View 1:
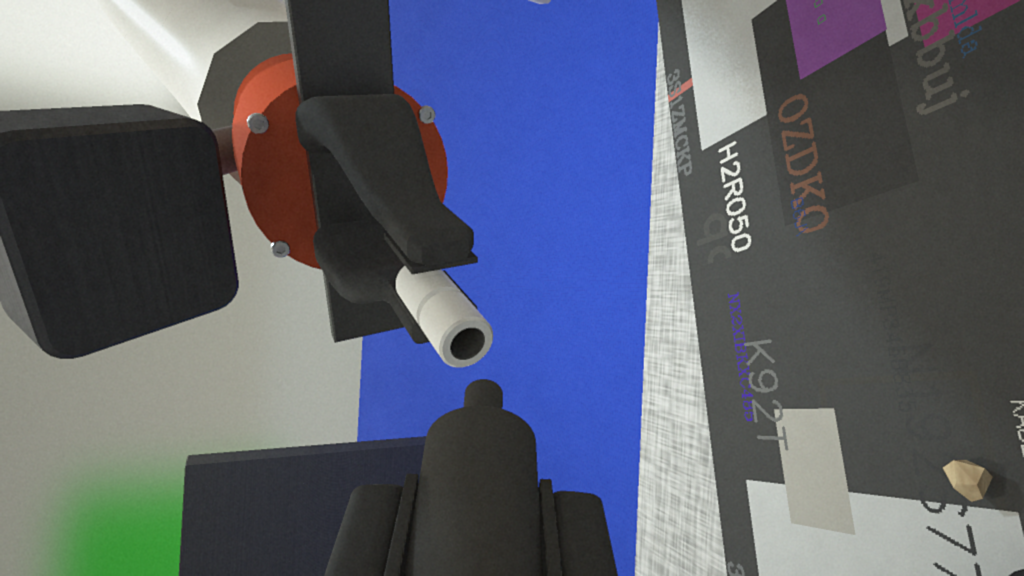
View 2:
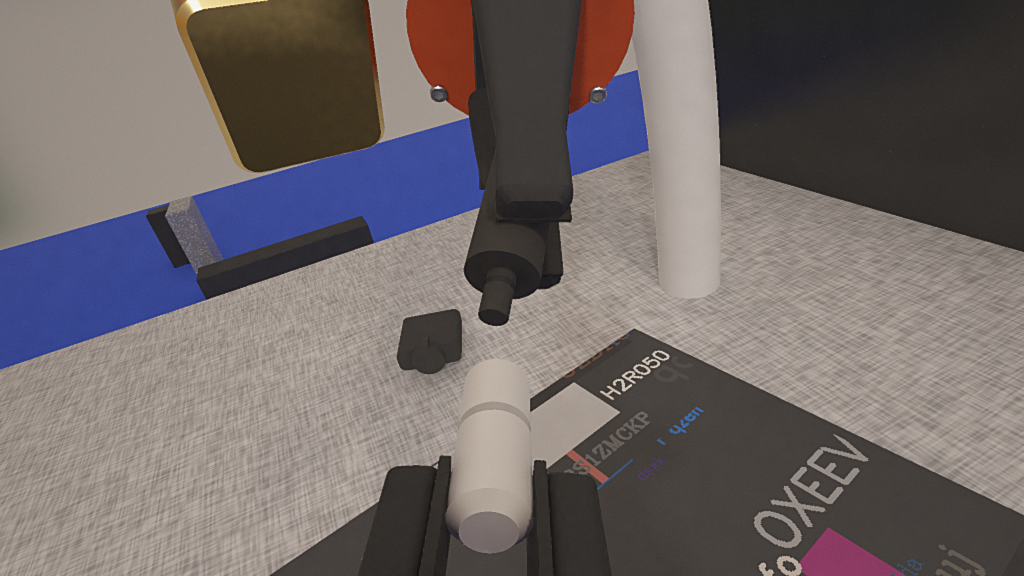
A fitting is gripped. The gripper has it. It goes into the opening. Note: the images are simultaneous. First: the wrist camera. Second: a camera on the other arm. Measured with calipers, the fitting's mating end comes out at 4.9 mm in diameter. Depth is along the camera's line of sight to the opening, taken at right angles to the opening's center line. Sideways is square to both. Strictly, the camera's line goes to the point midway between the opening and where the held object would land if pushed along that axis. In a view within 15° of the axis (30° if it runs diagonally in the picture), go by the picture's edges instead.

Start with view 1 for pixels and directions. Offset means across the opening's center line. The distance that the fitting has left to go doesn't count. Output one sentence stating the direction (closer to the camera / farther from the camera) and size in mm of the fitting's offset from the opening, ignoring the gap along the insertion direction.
The fitting is 2.6 mm closer to the camera.

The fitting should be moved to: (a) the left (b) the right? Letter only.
b

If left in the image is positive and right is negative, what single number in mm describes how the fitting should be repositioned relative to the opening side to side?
-2.2 mm

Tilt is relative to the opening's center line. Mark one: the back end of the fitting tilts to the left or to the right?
left

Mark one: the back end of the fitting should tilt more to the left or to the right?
right
